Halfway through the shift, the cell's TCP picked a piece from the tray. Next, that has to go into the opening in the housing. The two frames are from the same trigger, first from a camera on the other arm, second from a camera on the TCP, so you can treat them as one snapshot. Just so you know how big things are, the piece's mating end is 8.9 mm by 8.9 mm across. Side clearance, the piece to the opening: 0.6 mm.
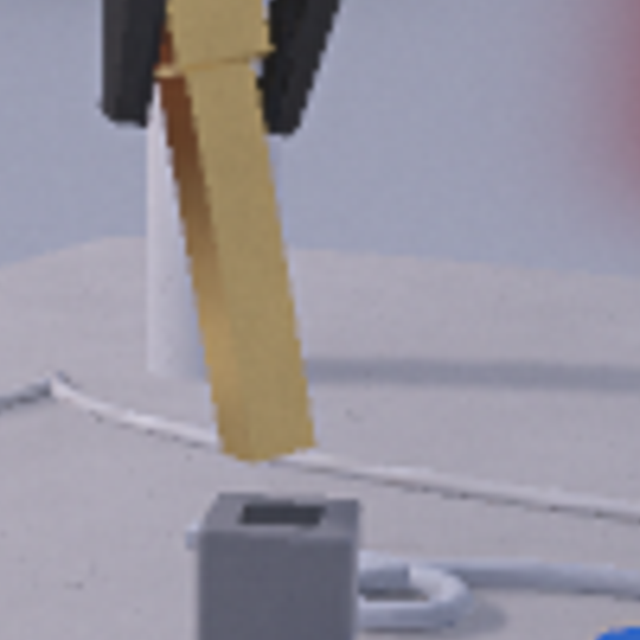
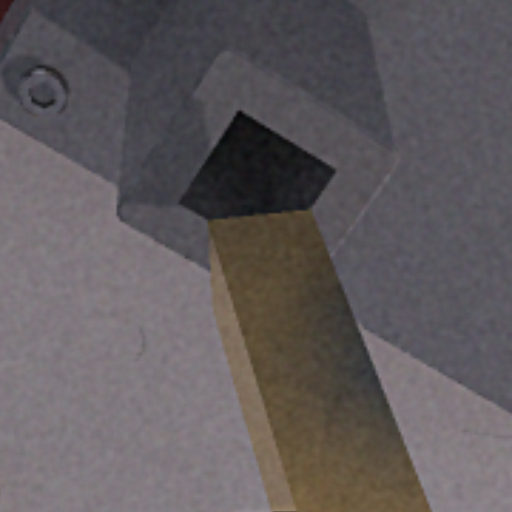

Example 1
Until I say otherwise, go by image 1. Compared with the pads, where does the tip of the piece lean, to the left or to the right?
Right
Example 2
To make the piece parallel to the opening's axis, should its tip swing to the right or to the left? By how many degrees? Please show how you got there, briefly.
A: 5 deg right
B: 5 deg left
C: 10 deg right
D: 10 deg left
Tip at (268, 450)
50 mm back along its center line: (200, 53)
If it were straight, that would be at (273, 48)
The difference has a component of 73.1 px to the left
At about 8.4 px/mm, that's 73.1 / 8.4 = 8.7 mm
Its back end leans asin(8.7 / 50) = 10° that way, so its tip points to the right
Answer: D
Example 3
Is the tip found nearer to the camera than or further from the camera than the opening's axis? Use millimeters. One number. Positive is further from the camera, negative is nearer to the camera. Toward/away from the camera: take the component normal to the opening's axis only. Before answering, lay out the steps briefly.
Image 1: tip at (268, 450), opening at (281, 514)
Image 2: tip at (261, 260), opening at (257, 186)
Let g be the gap along the axis, d the offset away from image 1's camera, and s the offset to the right in image 1
s ≈ -1.7 mm
In image 1 it looks 7.9 mm out along the axis: 0.96 g + 0.27 d = 7.9
In image 2 it looks 6.2 mm out along the axis: 0.39 g + 0.81 d - 0.44 s = 6.2
Solving: g = 7.3 mm, d = 3.2 mm
Answer: 3.2
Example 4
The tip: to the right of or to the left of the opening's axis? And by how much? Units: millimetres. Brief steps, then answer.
Tip at (268, 450), opening at (281, 514)
Gap along the axis ≈ 7.3 mm
Pushed straight in, it lands at (267, 507)
Its miss has a component of 13.6 px to the left
Scale that way ≈ 8.01 px/mm
Offset = 13.6 / 8.01 = 1.7 mm
Answer: Left, 1.7 mm
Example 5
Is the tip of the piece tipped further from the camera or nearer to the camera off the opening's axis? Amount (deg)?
Nearer, 1 deg
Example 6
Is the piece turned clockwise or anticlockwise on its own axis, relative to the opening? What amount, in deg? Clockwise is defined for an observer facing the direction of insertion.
Anticlockwise, 35 deg
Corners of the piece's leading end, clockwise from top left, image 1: (221, 454), (283, 438), (316, 447), (253, 464)
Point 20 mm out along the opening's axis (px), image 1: (284, 356)
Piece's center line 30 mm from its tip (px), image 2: (333, 470)
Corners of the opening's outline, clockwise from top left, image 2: (238, 109), (337, 170), (275, 259), (178, 203)
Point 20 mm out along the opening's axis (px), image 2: (263, 289)
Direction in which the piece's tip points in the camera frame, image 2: [-0.24, -0.64, 0.73]
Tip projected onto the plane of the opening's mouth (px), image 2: (259, 225)
